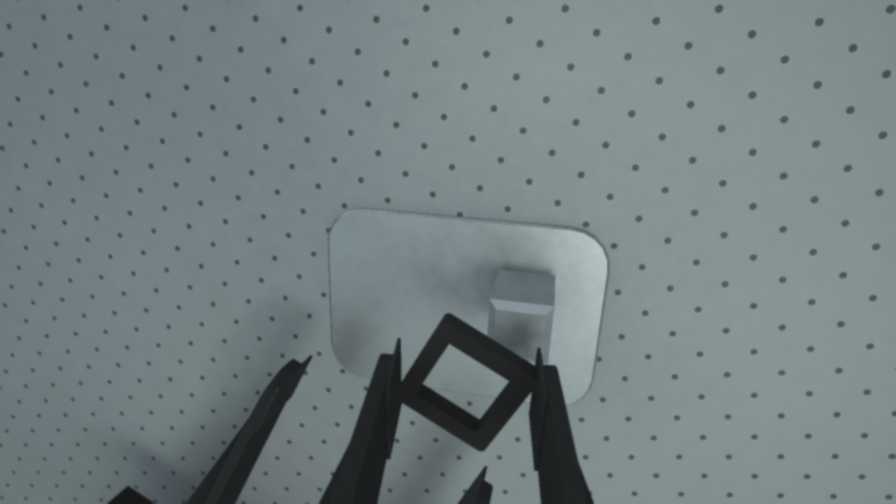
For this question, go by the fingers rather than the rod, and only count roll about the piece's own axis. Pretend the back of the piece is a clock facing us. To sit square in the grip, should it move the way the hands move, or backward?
It should move backward, 27°.

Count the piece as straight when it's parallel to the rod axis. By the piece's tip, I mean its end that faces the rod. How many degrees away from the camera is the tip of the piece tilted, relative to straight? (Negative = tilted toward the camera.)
-2°

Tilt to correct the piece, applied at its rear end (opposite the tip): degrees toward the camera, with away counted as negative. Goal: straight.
2°

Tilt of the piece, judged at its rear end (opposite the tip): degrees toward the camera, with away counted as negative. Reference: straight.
-2°

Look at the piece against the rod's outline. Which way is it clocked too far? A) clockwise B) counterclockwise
A

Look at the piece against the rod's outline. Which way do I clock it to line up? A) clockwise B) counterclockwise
B

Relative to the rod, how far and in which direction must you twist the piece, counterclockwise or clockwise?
Twist it 27° counterclockwise.

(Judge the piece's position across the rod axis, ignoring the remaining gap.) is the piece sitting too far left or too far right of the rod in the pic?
too far left

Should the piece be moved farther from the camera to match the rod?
No
